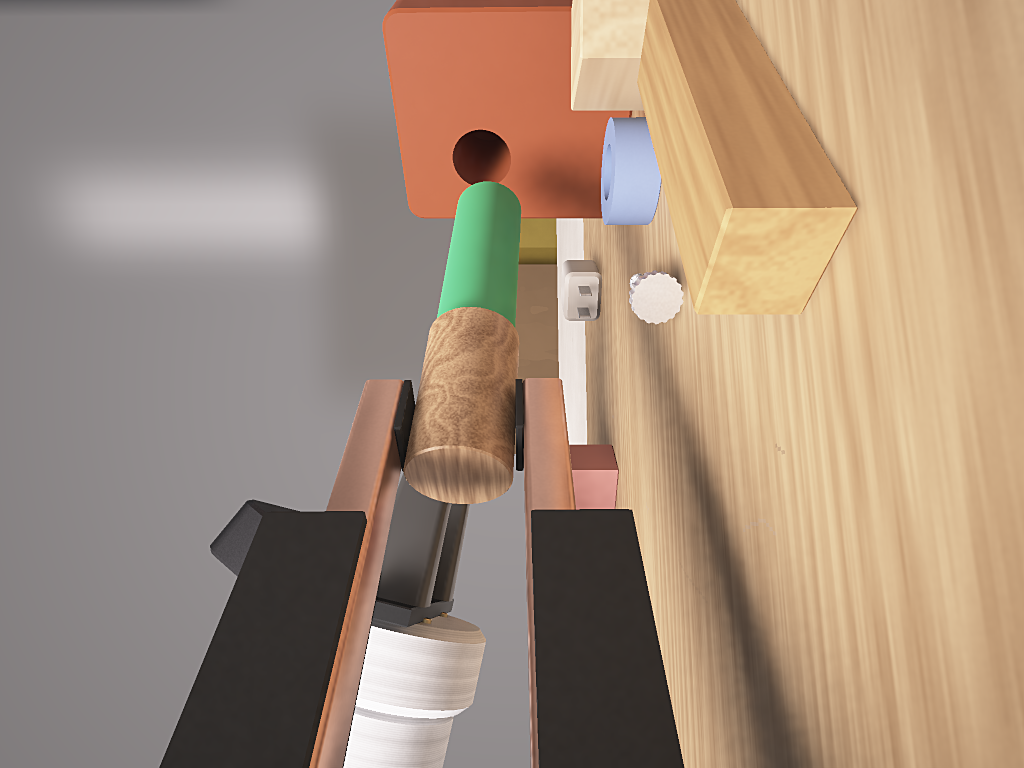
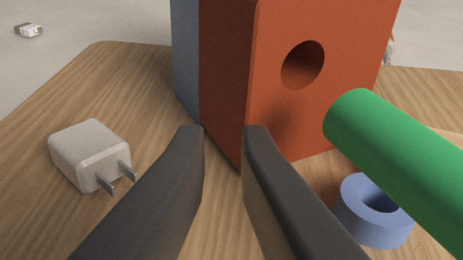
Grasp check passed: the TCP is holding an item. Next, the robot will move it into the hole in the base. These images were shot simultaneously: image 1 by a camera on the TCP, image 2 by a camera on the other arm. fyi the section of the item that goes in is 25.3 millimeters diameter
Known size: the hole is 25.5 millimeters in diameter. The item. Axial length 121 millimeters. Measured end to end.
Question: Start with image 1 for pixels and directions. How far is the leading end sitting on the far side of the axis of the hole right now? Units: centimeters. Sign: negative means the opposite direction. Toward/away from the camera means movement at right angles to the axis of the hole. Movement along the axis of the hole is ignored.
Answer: 0.4
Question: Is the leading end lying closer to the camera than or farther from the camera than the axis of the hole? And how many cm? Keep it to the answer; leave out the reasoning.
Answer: Farther, 0.4 cm
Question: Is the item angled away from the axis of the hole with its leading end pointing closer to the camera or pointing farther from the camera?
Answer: Closer
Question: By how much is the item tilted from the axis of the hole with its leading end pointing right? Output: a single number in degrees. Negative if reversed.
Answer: 0
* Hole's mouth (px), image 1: (481, 159)
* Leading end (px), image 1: (489, 210)
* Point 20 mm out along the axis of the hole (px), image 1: (479, 180)
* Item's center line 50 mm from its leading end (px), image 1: (479, 294)
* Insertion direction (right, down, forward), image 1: [0.02, -0.70, 0.71]
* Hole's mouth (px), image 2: (303, 66)
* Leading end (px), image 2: (349, 116)
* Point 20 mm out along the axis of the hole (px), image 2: (331, 84)
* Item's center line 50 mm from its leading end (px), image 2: (460, 202)
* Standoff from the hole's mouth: 3.7 cm
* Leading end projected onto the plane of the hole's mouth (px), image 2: (293, 77)
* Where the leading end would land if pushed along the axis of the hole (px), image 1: (493, 169)
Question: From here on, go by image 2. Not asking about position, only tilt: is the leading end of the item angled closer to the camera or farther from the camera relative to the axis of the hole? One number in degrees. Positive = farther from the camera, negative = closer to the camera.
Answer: 5
